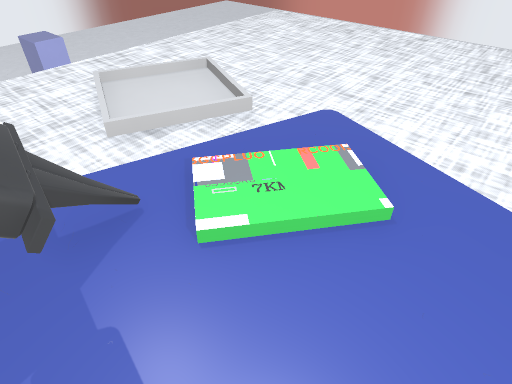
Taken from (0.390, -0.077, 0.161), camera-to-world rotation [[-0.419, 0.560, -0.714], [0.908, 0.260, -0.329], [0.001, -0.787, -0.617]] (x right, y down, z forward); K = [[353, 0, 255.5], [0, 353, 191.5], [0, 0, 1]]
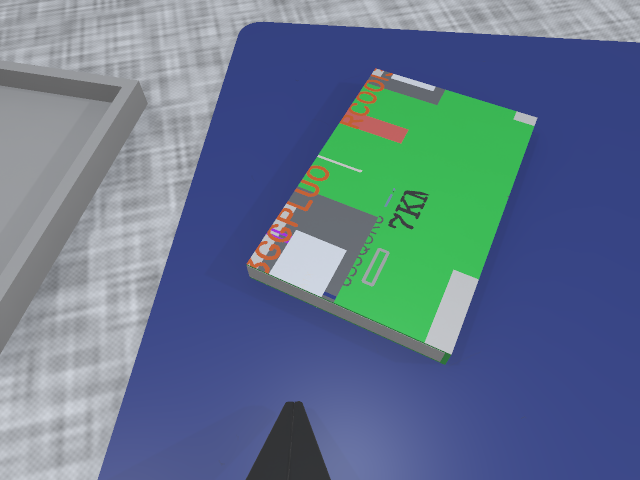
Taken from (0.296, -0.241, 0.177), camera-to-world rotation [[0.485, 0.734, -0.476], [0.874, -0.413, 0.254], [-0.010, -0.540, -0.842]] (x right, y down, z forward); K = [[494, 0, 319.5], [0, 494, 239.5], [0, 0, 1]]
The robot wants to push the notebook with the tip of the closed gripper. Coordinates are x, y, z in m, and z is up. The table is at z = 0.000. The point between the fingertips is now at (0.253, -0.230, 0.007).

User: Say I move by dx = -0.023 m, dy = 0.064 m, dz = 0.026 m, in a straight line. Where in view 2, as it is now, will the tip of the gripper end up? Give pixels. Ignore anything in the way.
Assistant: (422, 236)

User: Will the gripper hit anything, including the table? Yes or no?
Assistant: No

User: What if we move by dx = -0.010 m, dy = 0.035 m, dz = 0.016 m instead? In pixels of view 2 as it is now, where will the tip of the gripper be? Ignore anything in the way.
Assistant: (371, 314)

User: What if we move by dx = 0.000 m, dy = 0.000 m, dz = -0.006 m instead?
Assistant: (295, 410)

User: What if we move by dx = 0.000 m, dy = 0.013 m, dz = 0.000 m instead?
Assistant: (326, 387)

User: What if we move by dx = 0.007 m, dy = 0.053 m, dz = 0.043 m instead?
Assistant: (461, 295)
